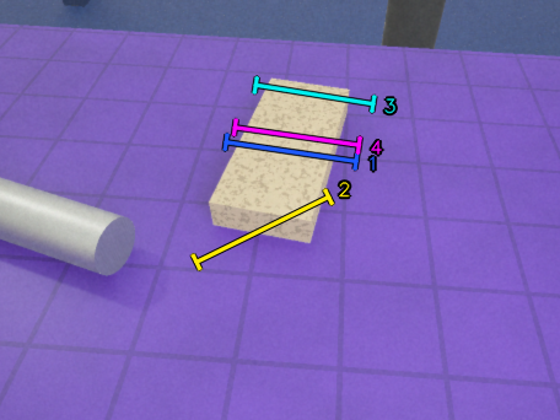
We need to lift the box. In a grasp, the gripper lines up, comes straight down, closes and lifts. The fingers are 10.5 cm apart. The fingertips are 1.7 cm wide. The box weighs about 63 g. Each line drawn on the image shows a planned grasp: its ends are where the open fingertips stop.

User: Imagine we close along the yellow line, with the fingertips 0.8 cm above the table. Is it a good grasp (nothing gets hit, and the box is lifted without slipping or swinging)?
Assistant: No
